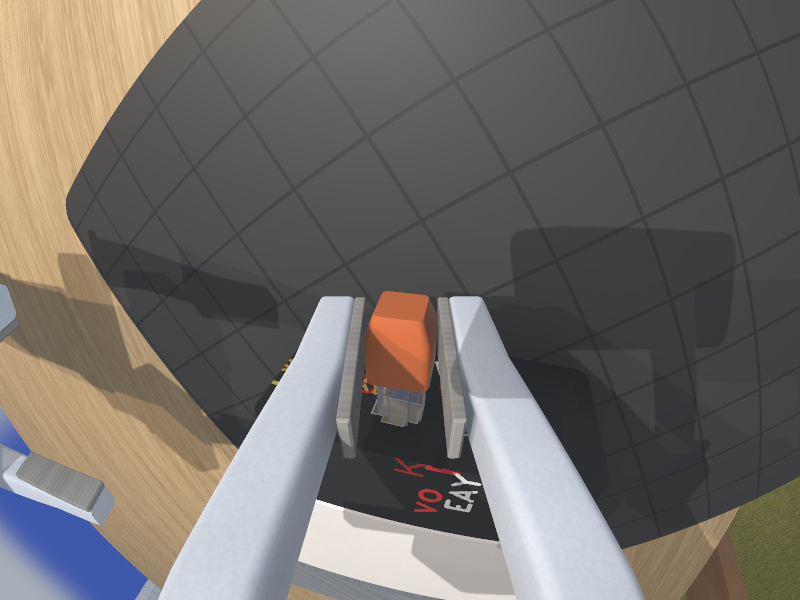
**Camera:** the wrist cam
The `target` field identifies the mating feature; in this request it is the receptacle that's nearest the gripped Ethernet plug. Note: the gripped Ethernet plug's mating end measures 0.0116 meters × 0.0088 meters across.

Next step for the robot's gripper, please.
Tilt the gripped Ethernet plug's rear end 5° right and 6° to the far side, pivoting on its tip. Shift the gripped Ethernet plug 1 mm left and 1 mm to the far side. Then push it straight in.

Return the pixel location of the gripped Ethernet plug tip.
(401, 409)

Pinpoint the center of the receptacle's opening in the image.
(397, 409)

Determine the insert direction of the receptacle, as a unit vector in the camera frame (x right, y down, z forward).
[-0.10, 0.87, 0.47]

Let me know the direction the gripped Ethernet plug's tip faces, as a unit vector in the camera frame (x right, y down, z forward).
[0.00, 0.83, 0.55]

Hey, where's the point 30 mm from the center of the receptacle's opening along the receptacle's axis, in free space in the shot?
(409, 316)

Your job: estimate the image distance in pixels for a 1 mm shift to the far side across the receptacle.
2.5

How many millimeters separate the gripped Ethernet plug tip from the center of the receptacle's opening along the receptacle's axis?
1 mm

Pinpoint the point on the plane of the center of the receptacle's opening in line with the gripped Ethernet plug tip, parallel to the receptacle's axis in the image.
(401, 412)

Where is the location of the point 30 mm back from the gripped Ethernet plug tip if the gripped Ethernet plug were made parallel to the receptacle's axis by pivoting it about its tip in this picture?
(414, 315)

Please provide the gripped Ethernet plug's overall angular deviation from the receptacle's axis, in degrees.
8°
